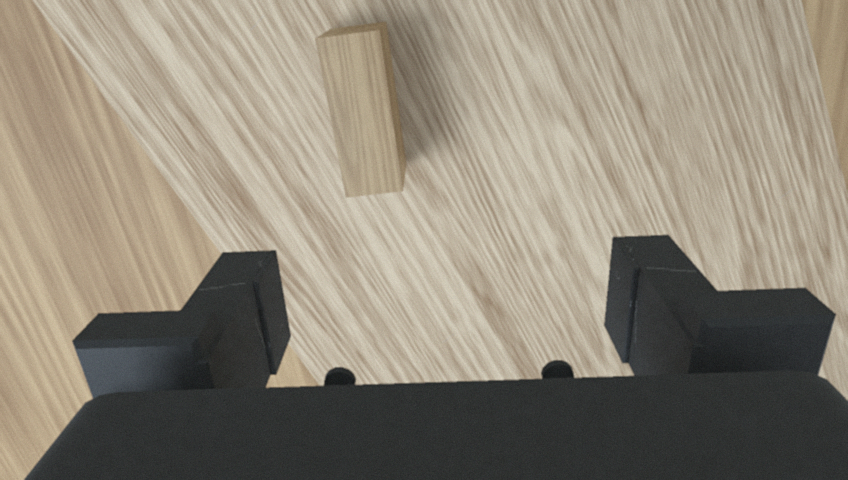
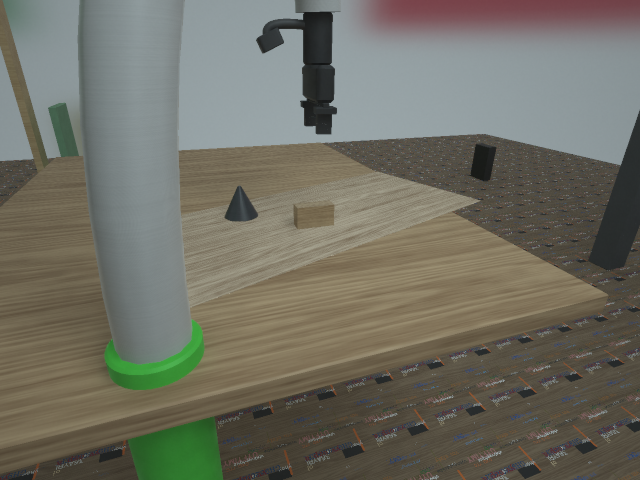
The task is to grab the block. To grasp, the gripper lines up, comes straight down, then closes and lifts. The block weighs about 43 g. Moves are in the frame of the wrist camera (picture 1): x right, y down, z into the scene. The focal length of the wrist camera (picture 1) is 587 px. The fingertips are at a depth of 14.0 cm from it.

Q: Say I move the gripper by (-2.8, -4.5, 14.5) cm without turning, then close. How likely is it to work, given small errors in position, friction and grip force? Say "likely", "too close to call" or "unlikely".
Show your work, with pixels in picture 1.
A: Open fingertips: (297, 175) and (456, 168)
Their height above the table: 1.5 cm
Way in: clear.
The fingers overlap it by 2.5 cm from their tips.
Width at the pads: 2.6 cm
Once gripped, the pads press on it head-on.
Weight: about 43 g
Center of mass: (366, 108), 3.0 cm horizontally from the middle of where it's gripped
The pads can hold that.
Answer: likely

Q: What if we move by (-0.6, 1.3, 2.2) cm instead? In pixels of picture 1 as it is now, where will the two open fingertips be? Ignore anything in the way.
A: (282, 333) and (561, 324)

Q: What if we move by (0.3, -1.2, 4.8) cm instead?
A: (327, 243) and (568, 233)

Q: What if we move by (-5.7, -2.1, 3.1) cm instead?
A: (116, 213) and (378, 203)
